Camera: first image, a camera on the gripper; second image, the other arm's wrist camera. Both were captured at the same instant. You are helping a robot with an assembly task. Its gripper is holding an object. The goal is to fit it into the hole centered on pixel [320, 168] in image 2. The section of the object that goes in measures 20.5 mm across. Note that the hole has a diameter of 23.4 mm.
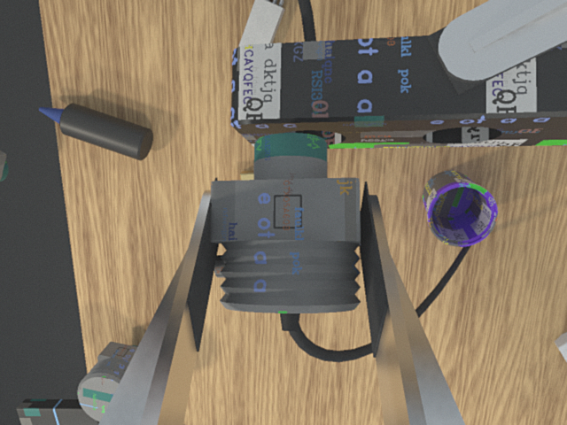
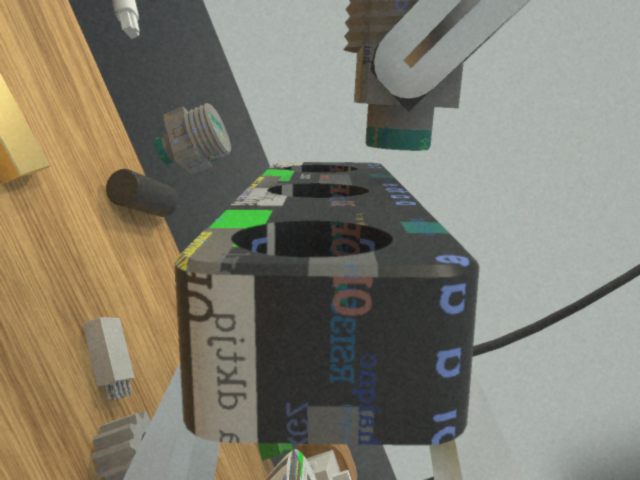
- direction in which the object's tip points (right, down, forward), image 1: [0.01, -0.99, 0.12]
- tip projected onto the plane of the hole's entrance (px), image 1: (291, 119)
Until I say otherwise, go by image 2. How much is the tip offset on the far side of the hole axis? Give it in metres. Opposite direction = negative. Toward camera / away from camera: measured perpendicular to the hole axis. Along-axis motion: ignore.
0.0040
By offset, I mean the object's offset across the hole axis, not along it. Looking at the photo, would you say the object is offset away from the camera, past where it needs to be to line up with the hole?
Yes
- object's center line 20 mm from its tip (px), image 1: (290, 213)
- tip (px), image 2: (397, 147)
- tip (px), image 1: (290, 142)
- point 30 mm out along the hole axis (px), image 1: (308, 229)
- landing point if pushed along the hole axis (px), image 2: (396, 168)
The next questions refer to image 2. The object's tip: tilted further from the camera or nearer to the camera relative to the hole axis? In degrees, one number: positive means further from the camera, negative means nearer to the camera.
1.1
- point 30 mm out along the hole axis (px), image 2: (321, 68)
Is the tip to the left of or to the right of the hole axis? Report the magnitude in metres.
0.0240 m right
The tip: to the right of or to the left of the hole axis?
right
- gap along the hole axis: 0.0065 m
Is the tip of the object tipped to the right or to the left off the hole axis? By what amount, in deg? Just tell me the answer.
2.5° left
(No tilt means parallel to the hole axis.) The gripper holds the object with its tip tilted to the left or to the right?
The tip is tilted to the left.
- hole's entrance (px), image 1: (310, 138)
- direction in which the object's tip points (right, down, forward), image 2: [-0.05, 0.97, 0.25]
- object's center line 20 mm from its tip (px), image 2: (402, 81)
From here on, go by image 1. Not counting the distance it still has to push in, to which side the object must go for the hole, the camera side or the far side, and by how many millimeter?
To the far side, 23.6 mm.
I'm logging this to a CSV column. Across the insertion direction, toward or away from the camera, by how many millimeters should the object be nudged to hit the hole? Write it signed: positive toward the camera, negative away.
-23.6
